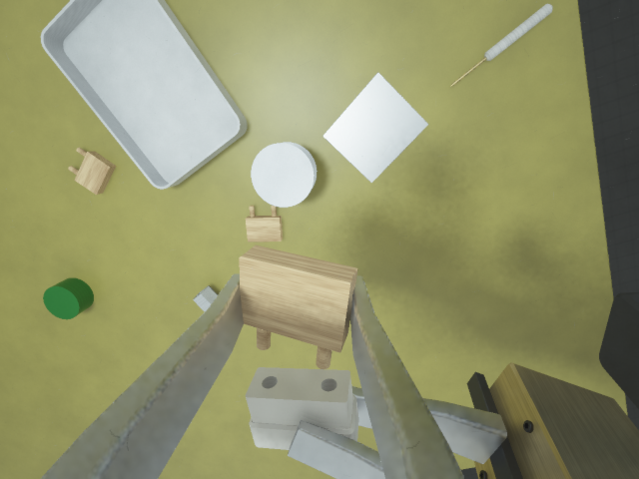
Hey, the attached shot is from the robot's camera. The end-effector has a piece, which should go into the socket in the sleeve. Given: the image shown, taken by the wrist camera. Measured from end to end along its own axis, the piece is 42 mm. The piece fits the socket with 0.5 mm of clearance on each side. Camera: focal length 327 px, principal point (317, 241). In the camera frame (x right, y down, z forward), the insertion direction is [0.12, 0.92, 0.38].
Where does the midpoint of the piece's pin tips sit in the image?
(292, 355)
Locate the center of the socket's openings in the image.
(298, 383)
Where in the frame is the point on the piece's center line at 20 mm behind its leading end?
(295, 313)
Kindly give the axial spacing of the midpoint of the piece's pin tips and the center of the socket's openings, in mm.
14.8 mm
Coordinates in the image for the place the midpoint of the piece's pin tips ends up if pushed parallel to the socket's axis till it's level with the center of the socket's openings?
(297, 383)
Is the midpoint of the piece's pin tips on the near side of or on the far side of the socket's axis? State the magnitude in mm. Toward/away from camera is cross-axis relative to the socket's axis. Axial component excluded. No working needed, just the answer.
near side, 0.1 mm
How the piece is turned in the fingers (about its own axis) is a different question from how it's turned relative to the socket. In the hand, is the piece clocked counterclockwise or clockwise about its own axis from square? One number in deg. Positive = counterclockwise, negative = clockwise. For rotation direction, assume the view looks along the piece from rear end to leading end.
-16
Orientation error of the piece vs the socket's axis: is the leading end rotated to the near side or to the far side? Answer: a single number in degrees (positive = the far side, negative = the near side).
4
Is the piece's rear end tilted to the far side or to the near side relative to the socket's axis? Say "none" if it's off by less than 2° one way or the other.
near side
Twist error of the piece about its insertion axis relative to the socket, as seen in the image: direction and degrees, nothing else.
clockwise 9°
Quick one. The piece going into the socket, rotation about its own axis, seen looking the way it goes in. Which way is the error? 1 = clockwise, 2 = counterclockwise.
1
